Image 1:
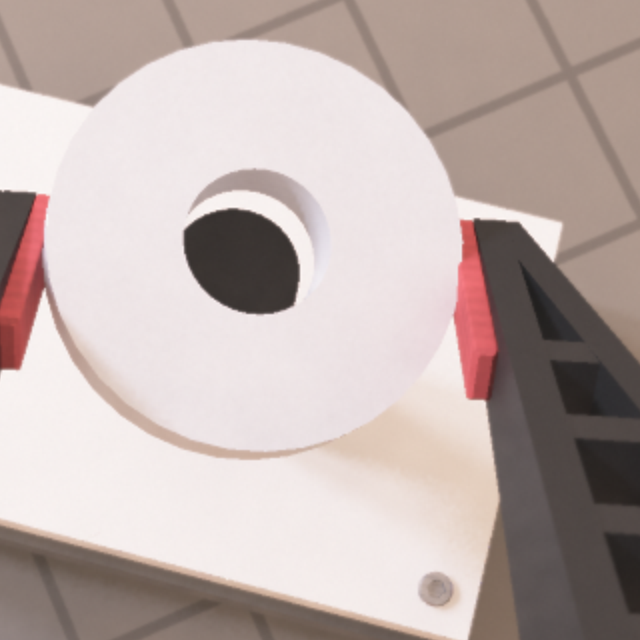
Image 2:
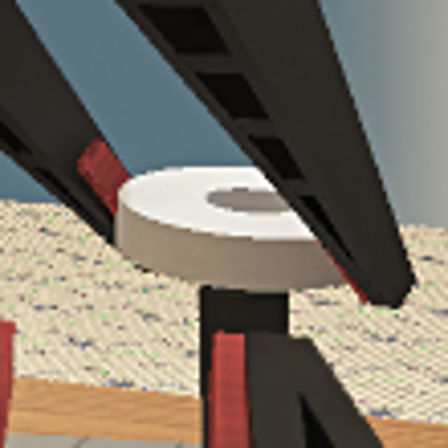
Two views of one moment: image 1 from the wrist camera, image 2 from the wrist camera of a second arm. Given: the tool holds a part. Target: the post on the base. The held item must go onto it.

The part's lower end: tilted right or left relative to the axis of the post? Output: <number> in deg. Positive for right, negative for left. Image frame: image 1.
-8

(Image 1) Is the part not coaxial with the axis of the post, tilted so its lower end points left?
yes

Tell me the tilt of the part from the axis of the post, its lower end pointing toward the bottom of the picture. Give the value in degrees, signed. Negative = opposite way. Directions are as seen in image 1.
-1

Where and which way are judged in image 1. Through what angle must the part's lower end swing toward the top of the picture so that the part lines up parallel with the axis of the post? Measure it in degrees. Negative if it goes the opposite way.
-1

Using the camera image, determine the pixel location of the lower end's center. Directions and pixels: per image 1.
(243, 260)

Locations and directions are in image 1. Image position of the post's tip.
(233, 272)

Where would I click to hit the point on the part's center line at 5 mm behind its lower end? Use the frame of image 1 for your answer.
(252, 248)

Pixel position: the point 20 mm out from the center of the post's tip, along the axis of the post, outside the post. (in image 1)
(235, 219)

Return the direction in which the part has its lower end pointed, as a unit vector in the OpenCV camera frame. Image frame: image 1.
[-0.12, 0.17, 0.98]

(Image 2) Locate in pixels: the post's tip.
(243, 287)

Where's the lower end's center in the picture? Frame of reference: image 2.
(247, 251)

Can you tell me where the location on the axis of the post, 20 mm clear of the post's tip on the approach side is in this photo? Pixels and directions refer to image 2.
(241, 153)

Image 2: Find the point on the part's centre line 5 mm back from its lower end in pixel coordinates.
(250, 219)

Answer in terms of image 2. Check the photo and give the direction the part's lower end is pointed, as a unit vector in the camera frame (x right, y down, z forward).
[-0.04, 0.92, 0.40]

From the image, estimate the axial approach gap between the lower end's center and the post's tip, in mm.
6

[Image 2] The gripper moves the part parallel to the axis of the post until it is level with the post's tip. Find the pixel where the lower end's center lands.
(248, 288)

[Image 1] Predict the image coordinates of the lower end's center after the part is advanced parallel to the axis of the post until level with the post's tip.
(242, 273)

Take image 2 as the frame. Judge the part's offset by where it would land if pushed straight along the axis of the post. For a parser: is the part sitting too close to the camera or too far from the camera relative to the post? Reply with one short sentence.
It is too close to the camera.

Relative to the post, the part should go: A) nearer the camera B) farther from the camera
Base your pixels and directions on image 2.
B
